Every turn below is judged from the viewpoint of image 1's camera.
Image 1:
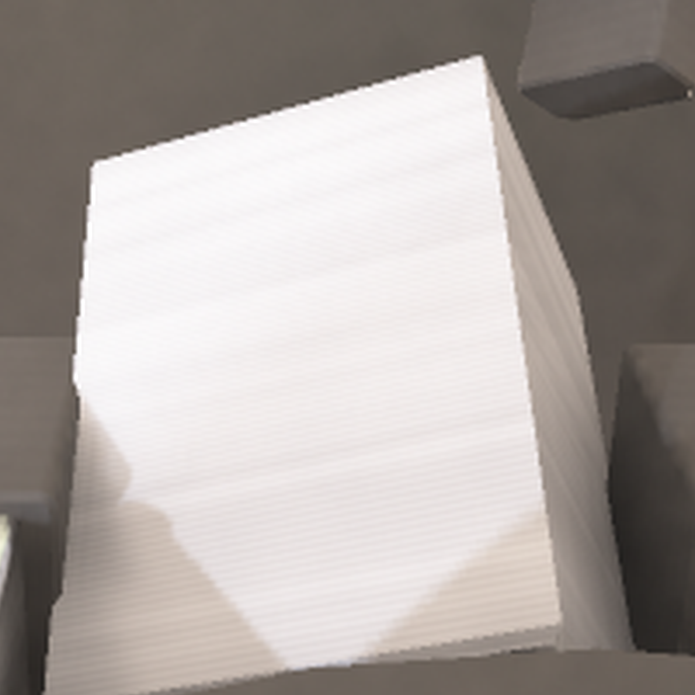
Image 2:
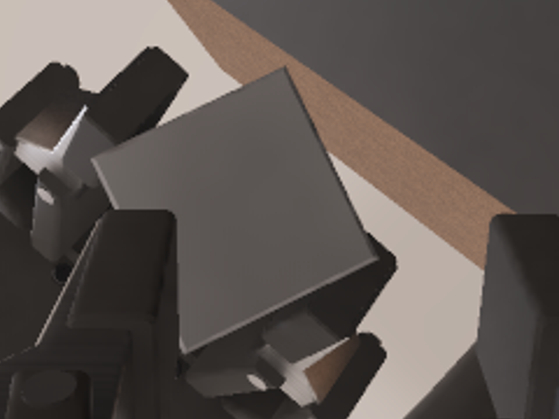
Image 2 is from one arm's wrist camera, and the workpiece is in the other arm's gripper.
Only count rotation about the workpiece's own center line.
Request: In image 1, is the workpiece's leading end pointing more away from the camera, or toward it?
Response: Away

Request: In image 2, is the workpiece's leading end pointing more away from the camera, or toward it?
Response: Toward

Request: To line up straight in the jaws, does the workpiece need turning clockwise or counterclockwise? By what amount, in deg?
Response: Clockwise, 23 deg
